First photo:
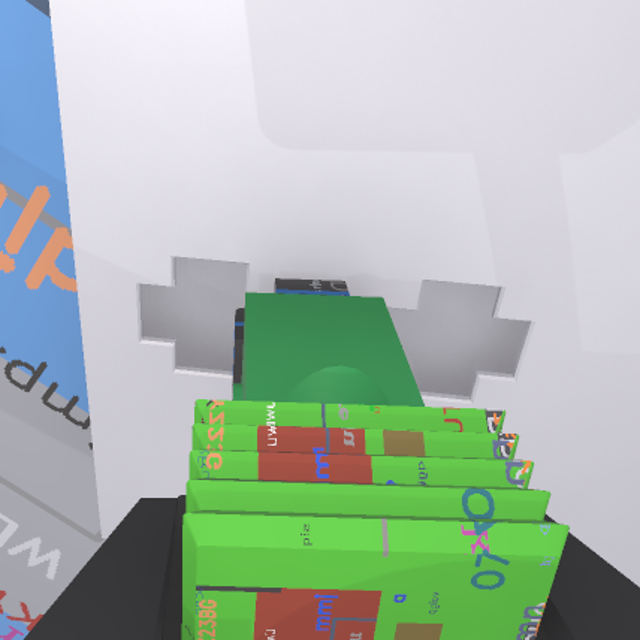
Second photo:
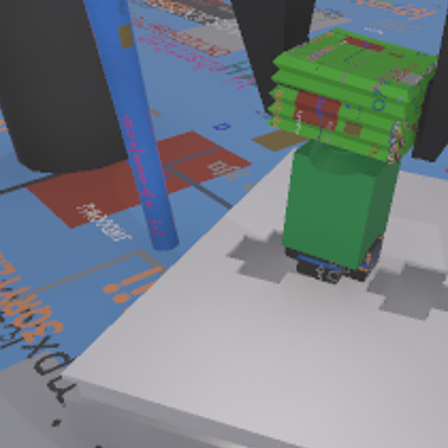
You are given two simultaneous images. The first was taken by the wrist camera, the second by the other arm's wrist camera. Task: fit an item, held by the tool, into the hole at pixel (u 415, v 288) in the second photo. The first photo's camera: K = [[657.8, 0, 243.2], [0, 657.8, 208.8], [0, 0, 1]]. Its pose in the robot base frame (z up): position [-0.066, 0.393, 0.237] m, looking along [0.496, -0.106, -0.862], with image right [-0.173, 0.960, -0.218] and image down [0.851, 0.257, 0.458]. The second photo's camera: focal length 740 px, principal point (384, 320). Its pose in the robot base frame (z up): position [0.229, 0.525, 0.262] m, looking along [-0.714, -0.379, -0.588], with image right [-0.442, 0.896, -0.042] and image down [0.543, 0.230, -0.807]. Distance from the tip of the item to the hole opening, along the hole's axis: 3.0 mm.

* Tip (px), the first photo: (304, 338)
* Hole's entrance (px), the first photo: (448, 344)
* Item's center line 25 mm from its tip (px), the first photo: (315, 411)
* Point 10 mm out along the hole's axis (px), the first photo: (456, 375)
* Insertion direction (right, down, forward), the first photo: [0.11, -0.47, 0.88]
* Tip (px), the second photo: (331, 260)
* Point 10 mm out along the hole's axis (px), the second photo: (417, 265)
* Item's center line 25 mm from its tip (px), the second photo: (342, 200)
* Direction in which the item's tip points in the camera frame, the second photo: [-0.19, 0.81, 0.55]
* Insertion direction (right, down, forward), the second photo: [-0.07, 0.78, 0.62]
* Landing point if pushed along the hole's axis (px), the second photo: (331, 267)
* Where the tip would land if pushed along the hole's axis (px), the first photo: (304, 329)

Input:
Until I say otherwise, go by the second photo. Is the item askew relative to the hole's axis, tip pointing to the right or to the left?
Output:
Left

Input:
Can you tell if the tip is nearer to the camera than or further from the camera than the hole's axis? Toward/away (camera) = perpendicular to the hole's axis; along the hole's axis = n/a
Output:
Further

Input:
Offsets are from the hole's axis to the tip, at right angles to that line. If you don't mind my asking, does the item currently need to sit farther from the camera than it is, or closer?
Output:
closer

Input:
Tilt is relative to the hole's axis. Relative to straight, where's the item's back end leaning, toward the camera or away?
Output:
It's leaning away from the camera.

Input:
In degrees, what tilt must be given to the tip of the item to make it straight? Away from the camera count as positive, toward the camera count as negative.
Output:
+4°

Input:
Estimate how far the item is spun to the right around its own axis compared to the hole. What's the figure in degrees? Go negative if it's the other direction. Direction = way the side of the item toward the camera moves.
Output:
0

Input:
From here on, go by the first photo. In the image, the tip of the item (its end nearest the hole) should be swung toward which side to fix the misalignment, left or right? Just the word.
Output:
right

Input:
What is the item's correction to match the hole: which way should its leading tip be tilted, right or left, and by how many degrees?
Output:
Right, 7 degrees

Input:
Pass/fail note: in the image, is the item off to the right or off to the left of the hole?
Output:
Off to the left
